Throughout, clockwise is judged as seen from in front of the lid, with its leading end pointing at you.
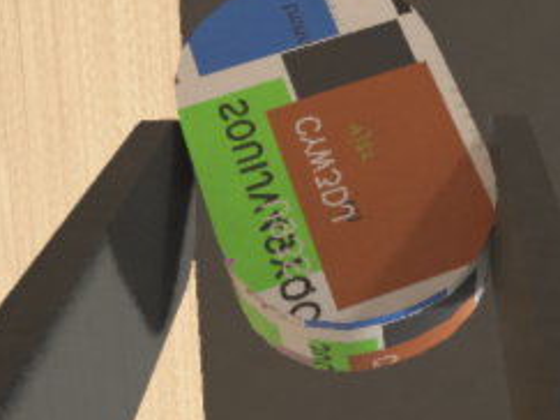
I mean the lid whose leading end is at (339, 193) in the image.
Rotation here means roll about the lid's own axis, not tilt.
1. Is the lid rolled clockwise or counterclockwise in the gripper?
clockwise

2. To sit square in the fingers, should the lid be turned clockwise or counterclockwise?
counterclockwise
